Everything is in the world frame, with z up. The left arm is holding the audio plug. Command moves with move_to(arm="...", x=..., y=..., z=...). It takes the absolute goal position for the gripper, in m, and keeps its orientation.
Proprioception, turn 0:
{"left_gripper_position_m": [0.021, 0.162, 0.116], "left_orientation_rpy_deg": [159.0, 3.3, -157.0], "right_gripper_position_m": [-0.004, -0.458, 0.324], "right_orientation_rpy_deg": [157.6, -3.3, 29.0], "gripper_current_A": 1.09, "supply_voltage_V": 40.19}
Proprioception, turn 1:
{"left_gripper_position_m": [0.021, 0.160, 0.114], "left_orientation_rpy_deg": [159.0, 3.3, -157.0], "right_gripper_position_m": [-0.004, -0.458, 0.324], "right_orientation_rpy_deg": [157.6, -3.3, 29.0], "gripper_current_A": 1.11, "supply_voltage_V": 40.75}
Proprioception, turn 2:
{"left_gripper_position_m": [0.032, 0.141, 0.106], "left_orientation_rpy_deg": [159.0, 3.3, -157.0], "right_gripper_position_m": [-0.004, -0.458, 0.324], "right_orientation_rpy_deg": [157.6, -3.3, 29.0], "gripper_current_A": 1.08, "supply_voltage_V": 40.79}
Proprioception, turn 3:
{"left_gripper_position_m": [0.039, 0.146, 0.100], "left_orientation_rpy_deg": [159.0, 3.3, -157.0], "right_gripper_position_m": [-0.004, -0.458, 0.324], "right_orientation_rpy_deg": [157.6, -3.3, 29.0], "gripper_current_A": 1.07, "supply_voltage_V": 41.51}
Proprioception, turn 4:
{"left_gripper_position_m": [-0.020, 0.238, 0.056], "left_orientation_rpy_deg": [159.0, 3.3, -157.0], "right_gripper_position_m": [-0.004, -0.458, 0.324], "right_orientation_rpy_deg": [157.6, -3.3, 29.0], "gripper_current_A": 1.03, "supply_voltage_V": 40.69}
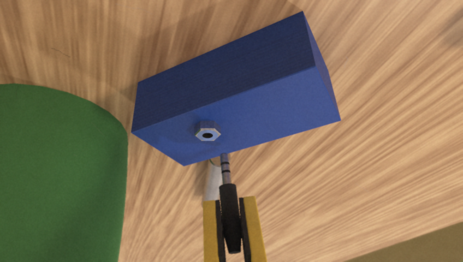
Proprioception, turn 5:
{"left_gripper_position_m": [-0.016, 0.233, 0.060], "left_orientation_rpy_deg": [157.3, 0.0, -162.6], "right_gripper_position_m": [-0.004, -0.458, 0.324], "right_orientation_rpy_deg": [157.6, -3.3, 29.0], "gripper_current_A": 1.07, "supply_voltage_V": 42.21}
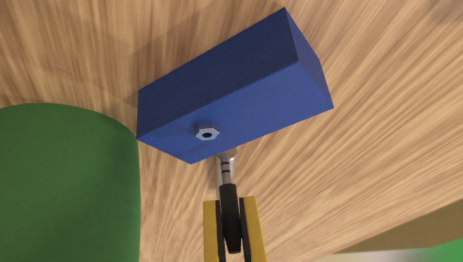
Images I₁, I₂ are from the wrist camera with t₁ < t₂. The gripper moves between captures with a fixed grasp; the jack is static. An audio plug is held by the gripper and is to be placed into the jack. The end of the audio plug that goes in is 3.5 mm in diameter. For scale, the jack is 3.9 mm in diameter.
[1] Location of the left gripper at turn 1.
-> [0.021, 0.160, 0.114]
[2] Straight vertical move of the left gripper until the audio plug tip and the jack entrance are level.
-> move_to(arm="left", x=-0.016, y=0.233, z=0.056)
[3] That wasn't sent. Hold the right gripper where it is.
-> move_to(arm="right", x=-0.004, y=-0.458, z=0.324)
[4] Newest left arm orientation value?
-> [157.3, 0.0, -162.6]
